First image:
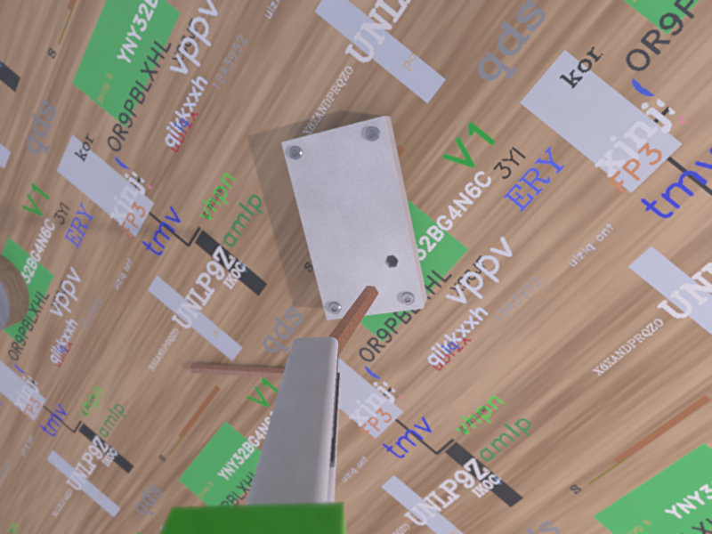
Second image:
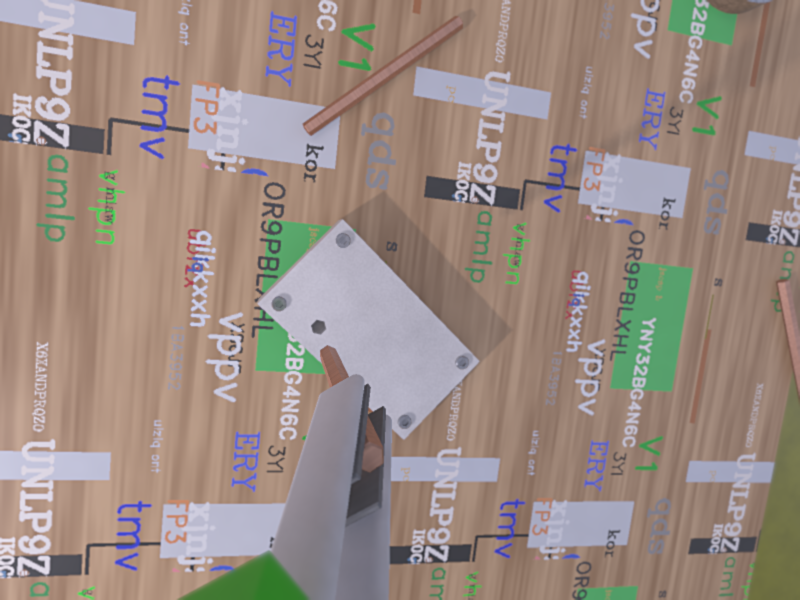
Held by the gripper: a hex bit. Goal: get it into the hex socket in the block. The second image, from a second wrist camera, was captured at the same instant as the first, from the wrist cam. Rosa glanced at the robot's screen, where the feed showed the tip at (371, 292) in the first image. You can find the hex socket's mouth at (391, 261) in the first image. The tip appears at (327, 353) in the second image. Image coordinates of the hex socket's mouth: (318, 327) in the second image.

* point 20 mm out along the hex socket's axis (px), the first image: (381, 275)
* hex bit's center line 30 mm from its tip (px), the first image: (346, 327)
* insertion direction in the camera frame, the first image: [0.26, -0.28, 0.92]
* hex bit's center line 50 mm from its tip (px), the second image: (350, 409)
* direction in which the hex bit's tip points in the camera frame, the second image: [-0.22, -0.13, 0.97]
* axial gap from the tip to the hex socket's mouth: 39.7 mm
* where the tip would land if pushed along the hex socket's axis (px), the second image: (318, 328)
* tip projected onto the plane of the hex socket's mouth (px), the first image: (392, 260)
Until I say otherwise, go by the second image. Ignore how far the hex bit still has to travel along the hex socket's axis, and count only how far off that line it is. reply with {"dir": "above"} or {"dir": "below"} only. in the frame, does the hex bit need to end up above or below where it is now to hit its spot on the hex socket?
{"dir": "above"}
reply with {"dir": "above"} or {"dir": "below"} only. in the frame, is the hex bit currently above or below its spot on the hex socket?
{"dir": "below"}
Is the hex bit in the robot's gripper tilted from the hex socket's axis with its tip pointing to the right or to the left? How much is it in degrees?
0°
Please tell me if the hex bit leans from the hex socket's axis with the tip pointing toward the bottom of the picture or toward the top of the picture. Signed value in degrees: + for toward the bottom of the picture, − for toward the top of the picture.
0
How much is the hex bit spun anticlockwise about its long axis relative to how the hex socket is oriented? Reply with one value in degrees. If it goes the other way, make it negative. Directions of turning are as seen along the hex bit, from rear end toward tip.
-11
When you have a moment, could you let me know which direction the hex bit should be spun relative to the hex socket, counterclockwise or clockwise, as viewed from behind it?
Counterclockwise
